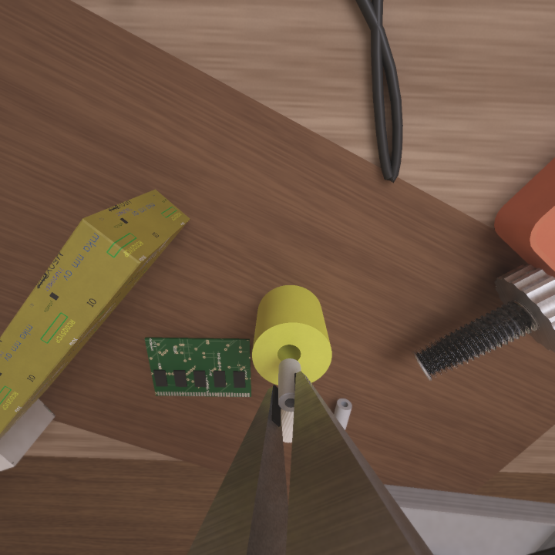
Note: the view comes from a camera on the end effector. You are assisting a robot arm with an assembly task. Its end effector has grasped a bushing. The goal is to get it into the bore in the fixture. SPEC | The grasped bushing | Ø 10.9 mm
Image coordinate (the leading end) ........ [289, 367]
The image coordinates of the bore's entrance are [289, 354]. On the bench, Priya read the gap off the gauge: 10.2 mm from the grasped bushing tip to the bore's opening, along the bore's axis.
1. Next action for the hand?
It's lined up and straight, so guide it straight in.
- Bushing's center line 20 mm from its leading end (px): [290, 398]
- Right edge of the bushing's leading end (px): [300, 367]
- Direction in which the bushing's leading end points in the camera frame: [0.01, -0.41, 0.91]
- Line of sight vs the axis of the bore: 38.0°
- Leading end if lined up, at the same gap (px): [289, 367]
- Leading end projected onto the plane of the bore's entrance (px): [289, 354]
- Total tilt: 0.3°
